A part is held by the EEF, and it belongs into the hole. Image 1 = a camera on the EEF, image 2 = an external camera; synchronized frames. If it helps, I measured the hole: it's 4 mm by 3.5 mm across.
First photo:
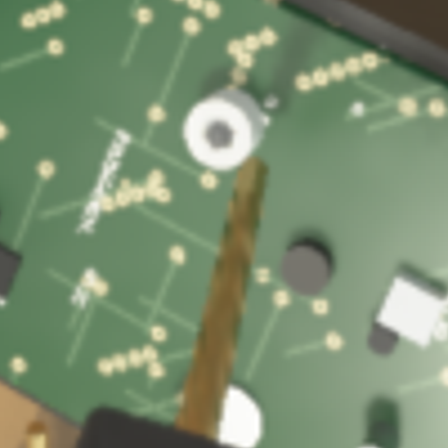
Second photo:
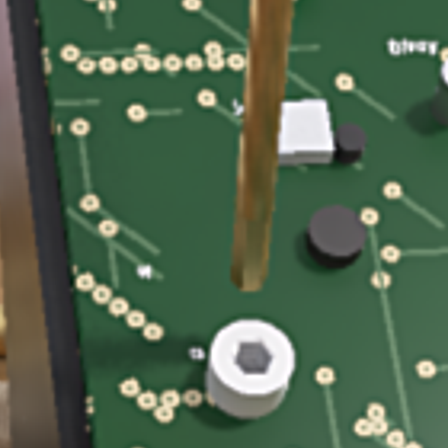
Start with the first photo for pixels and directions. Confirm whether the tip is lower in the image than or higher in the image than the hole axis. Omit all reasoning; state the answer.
Lower

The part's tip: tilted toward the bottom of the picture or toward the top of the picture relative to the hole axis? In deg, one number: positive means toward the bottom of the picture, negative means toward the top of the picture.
-3

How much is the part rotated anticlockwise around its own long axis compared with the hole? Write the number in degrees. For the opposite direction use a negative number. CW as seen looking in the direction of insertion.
1

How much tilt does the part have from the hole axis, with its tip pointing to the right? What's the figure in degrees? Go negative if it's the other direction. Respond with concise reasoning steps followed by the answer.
Tip at [253, 169]
50 mm back along its center line: [201, 413]
If it were straight, that would be at [74, 370]
The difference has a component of 124.1 px to the right
At about 12.2 px/mm, that's 124.1 / 12.2 = 10.2 mm
Its rear end leans asin(10.2 / 50) = 12° that way, so its tip points to the left
Final answer: -12

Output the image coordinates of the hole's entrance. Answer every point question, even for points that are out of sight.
[218, 134]

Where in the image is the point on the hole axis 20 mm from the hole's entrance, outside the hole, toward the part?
[158, 192]

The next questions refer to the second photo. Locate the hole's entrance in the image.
[252, 357]

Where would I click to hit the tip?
[248, 280]

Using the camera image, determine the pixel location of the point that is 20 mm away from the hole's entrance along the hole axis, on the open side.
[281, 249]

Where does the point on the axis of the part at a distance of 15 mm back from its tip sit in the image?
[257, 167]

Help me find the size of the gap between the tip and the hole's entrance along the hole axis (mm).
4.4

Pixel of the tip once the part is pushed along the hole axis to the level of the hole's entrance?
[242, 303]

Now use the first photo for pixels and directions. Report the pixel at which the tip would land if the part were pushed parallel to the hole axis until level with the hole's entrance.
[264, 157]
